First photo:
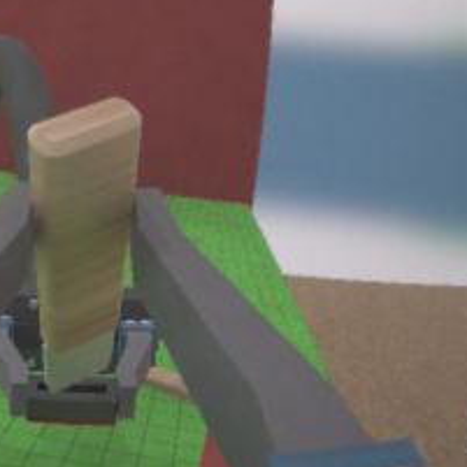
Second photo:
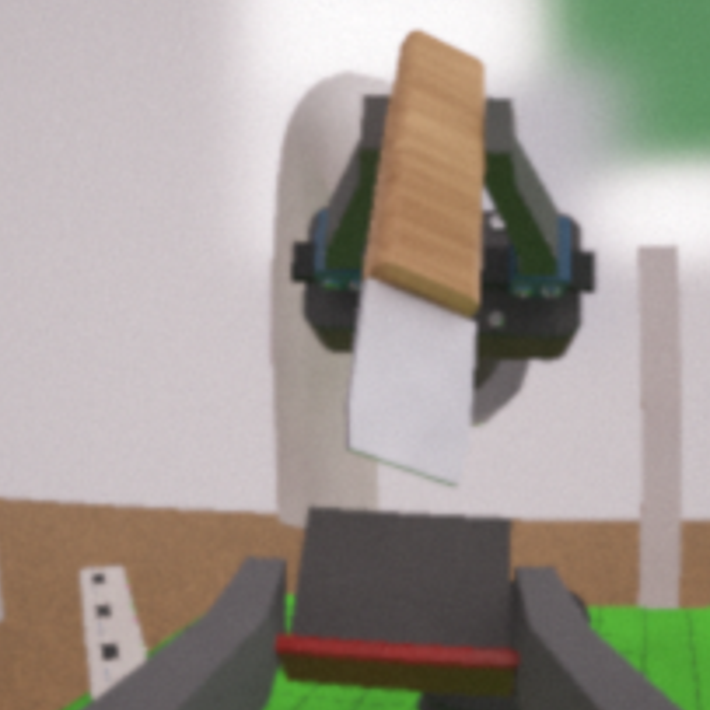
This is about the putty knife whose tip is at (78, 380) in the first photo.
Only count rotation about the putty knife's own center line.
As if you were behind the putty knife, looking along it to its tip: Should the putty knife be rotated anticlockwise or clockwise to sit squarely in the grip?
clockwise
